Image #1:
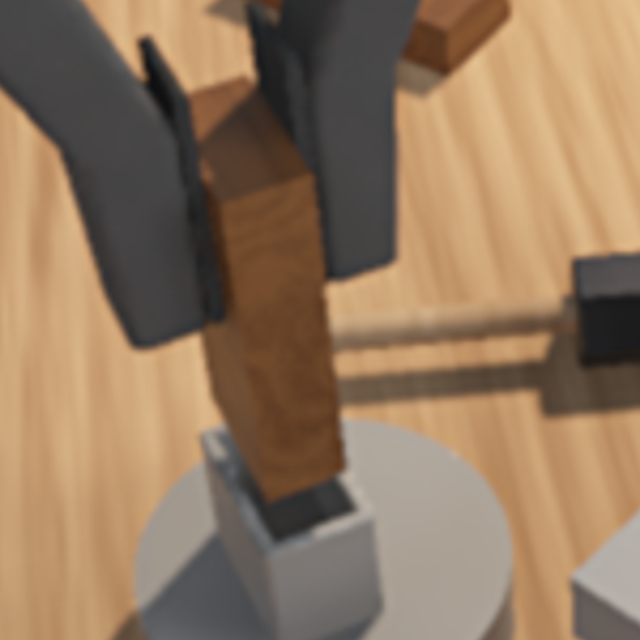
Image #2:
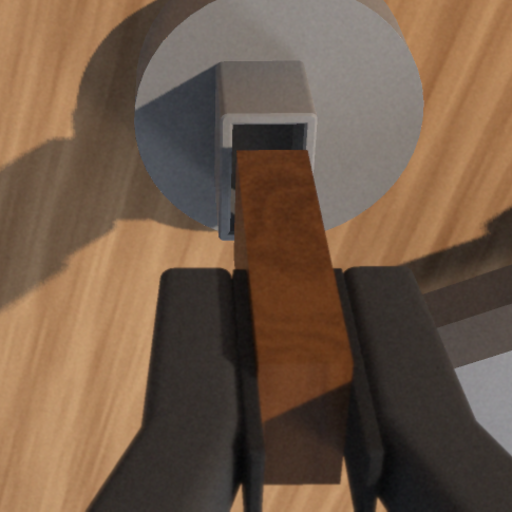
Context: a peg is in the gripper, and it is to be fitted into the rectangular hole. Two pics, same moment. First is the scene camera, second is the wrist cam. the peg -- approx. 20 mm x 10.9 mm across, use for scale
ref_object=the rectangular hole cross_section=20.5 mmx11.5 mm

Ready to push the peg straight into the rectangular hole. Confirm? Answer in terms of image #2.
Yes. It's lined up and straight, so push it straight in.

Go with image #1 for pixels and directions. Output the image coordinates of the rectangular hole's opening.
(284, 472)

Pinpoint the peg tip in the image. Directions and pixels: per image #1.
(278, 433)

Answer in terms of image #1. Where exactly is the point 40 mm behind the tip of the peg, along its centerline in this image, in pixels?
(243, 200)

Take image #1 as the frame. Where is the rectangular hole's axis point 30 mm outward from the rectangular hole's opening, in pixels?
(259, 307)

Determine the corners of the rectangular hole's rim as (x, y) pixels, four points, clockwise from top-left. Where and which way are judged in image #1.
(215, 435), (295, 406), (356, 510), (272, 542)

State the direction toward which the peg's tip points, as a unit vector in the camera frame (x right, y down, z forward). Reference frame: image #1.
[0.06, 0.70, 0.71]

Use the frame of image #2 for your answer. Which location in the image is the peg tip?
(269, 204)

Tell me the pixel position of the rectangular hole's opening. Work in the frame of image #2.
(266, 180)

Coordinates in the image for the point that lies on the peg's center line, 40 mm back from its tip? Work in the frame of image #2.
(293, 374)

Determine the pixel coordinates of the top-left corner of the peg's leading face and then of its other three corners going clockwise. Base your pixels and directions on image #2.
(236, 150), (307, 149), (300, 255), (233, 256)

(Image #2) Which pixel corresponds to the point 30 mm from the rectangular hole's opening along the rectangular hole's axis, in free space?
(282, 291)

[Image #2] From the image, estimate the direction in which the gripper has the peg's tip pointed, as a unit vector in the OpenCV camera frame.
[0.01, -0.54, 0.84]

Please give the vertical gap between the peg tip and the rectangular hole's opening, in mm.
7 mm

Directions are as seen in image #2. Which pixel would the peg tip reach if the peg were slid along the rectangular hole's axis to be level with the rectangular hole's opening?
(266, 180)

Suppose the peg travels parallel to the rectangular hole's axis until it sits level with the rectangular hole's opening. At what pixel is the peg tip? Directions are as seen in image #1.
(284, 472)
